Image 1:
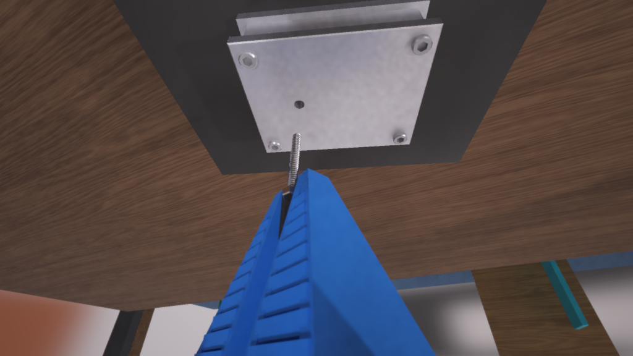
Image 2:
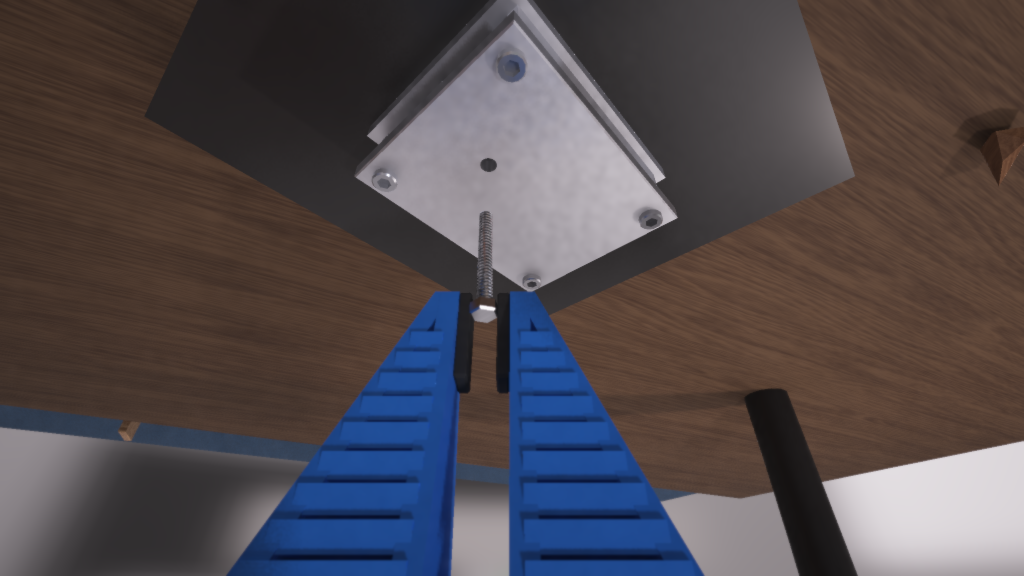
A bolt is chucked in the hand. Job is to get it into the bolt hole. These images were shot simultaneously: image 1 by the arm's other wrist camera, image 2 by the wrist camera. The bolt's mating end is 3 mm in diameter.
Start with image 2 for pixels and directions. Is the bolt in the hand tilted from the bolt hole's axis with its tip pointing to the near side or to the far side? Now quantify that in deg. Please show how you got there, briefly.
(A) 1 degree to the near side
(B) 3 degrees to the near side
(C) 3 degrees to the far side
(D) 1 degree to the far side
If it were straight, the bolt would be seen about 45° from end-on
It's seen about 42° from end-on
Its rear end leans 45 - 42 = 3° to the near side, so its tip points to the far side
Answer: C
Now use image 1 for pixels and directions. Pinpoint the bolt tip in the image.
[296, 135]
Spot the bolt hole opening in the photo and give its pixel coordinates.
[299, 104]
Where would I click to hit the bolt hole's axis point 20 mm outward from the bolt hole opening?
[297, 141]
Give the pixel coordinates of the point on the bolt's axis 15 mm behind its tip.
[293, 167]
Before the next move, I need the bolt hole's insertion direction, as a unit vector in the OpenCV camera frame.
[0.00, -0.81, 0.59]
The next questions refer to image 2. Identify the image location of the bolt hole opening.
[488, 165]
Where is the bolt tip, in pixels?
[485, 215]
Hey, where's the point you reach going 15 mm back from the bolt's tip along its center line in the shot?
[485, 267]
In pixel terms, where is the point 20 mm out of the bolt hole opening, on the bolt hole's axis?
[485, 225]
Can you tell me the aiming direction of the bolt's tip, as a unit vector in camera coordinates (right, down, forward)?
[-0.03, -0.78, 0.62]
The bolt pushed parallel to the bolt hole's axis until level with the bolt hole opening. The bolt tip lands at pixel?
[488, 164]
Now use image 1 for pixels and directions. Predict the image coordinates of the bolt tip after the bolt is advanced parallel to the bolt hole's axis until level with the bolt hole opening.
[298, 104]
